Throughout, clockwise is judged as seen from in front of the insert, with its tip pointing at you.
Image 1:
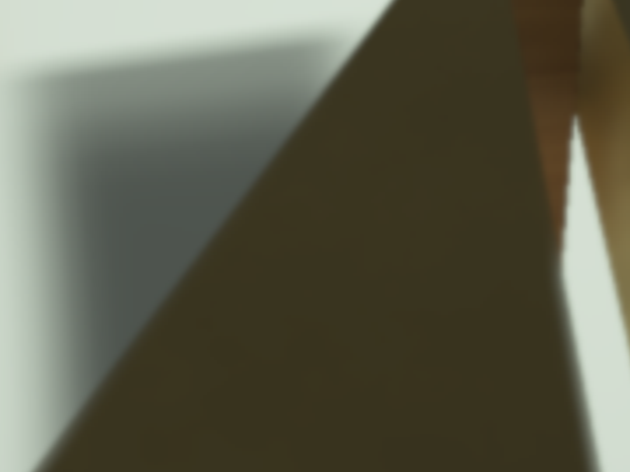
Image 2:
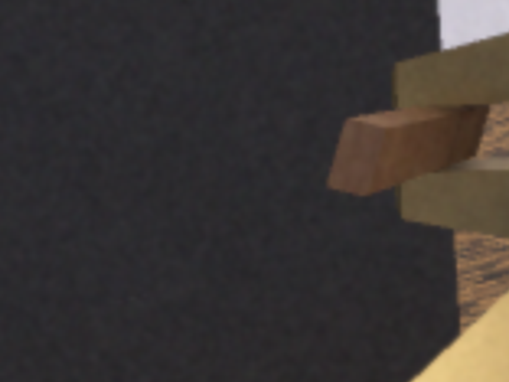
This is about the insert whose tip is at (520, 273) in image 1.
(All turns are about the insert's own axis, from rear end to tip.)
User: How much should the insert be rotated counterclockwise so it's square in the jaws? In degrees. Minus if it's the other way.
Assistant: 18

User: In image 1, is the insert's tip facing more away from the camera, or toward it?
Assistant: away

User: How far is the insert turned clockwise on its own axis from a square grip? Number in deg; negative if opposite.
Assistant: 18
